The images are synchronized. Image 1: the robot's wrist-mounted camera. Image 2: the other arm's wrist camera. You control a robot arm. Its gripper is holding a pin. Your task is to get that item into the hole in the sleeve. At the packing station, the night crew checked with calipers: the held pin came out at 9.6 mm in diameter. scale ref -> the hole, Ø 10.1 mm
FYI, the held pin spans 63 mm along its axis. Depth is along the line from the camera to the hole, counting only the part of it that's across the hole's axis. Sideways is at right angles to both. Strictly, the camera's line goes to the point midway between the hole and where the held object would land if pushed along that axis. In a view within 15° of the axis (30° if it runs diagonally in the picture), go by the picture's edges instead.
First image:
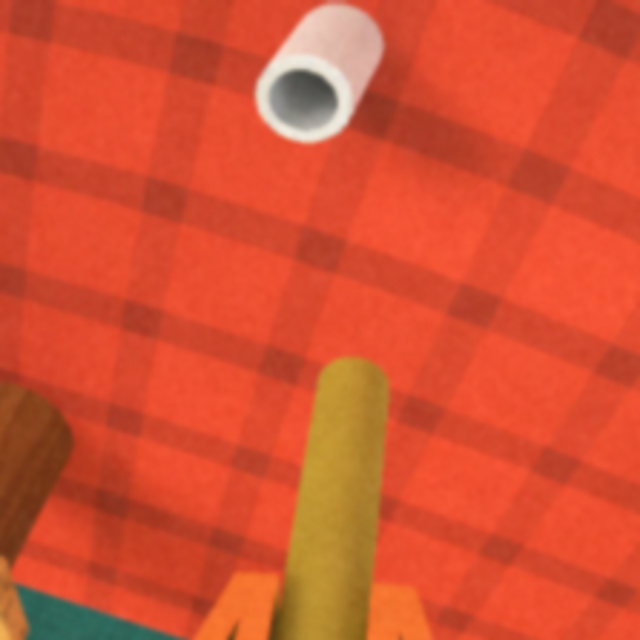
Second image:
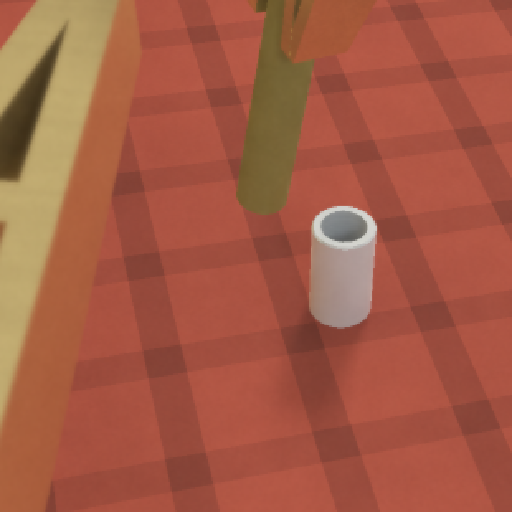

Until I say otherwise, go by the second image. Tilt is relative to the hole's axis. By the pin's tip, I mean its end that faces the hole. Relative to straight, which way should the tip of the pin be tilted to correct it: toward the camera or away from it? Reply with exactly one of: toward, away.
toward

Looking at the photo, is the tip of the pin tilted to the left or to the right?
To the left.

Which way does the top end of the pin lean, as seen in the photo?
Right

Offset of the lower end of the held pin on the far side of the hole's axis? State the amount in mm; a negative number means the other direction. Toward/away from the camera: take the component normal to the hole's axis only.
-25
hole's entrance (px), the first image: (303, 100)
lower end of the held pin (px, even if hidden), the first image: (353, 383)
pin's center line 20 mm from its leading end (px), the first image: (341, 481)
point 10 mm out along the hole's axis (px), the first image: (285, 129)
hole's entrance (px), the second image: (344, 226)
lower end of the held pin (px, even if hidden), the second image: (261, 198)
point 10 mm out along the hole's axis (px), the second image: (346, 190)
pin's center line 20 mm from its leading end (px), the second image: (275, 119)
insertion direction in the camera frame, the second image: [-0.07, 0.79, 0.61]
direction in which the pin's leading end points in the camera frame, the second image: [-0.19, 0.74, 0.65]
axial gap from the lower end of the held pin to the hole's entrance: 29 mm
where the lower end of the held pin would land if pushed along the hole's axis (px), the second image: (260, 309)
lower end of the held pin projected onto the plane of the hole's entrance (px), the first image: (391, 267)

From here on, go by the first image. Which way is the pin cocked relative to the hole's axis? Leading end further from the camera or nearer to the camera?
further

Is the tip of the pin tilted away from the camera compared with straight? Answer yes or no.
yes

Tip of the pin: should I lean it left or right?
Right.

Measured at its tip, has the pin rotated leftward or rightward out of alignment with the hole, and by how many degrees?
Leftward, 5°
